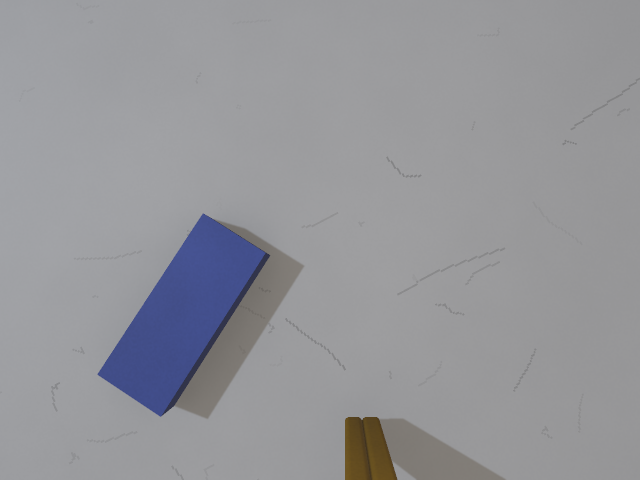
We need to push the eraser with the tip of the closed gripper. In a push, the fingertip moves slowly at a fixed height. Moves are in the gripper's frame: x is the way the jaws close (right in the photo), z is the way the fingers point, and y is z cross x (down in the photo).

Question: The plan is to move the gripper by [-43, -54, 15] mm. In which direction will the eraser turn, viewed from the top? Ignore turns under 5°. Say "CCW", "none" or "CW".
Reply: CCW

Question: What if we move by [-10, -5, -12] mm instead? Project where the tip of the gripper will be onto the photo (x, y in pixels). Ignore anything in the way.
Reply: [328, 437]
